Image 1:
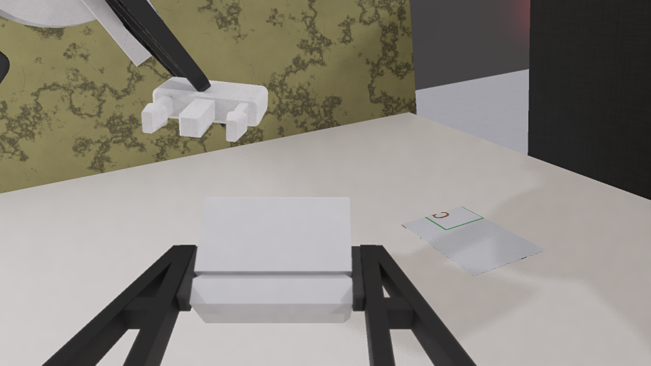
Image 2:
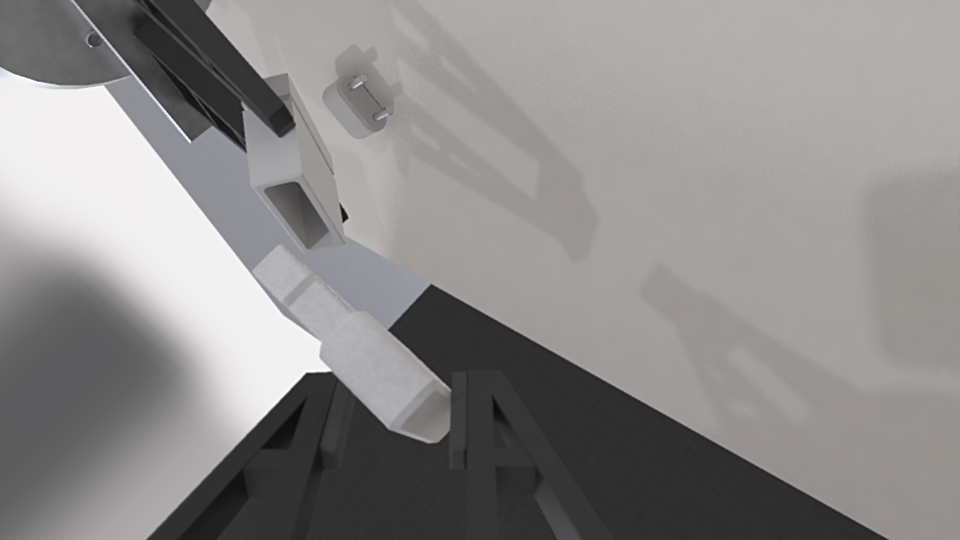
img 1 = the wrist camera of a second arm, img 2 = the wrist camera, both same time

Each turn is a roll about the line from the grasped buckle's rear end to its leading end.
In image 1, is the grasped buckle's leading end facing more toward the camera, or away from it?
Toward
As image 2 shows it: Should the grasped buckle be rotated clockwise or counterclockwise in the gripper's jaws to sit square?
Clockwise
